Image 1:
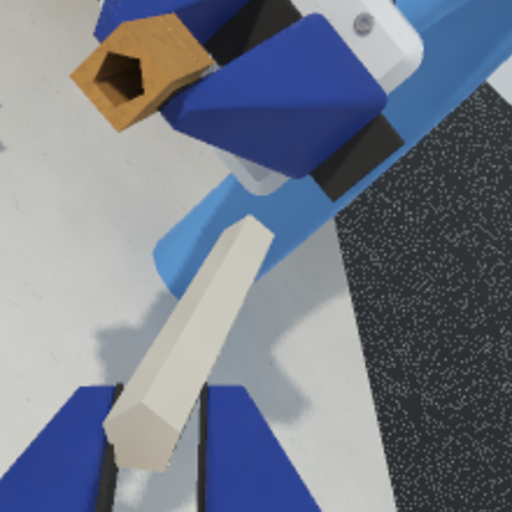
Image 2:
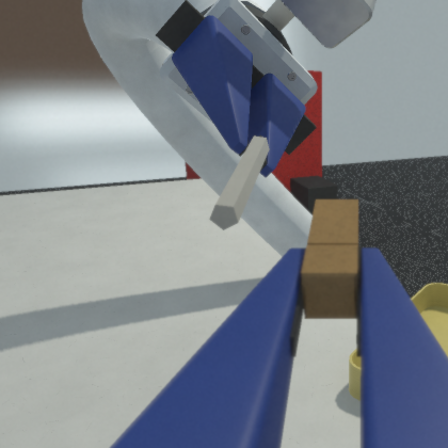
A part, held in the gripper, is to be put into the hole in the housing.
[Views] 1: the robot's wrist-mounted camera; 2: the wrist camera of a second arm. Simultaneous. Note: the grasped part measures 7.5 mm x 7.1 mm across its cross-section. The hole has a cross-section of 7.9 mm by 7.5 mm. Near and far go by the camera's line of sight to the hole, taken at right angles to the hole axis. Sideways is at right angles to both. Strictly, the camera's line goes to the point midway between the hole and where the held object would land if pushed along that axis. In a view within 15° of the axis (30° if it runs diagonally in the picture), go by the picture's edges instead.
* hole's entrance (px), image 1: [120, 78]
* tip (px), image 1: [248, 240]
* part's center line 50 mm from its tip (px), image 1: [177, 371]
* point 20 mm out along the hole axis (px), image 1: [79, 93]
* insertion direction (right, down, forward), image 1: [0.21, -0.38, 0.90]
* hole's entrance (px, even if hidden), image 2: [337, 219]
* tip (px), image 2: [224, 216]
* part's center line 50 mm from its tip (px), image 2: [253, 158]
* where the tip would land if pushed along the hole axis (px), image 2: [221, 220]
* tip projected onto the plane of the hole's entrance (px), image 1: [251, 236]
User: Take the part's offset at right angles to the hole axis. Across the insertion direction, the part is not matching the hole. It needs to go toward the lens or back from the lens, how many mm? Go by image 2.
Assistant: Toward the lens, 10.8 mm.
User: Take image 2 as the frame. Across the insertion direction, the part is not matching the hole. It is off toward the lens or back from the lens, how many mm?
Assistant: Back from the lens, 10.8 mm.
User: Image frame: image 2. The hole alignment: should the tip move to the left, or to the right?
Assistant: right
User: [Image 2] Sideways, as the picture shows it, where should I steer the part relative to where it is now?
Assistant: Further right
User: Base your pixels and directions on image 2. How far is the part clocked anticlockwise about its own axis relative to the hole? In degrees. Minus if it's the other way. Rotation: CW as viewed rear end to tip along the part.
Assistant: -27
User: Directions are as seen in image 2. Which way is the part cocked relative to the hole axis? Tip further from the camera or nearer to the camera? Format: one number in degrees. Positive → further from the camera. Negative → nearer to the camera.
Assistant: -3
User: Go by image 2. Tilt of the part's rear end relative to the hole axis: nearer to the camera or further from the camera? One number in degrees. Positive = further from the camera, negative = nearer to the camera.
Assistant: 3
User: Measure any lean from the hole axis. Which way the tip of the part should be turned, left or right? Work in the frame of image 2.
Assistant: It should be turned to the left.
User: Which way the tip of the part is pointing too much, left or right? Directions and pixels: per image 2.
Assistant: It points too much to the right.
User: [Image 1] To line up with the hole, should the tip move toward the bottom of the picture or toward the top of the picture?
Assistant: up
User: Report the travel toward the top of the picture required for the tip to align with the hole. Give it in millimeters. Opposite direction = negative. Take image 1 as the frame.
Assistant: 22.3
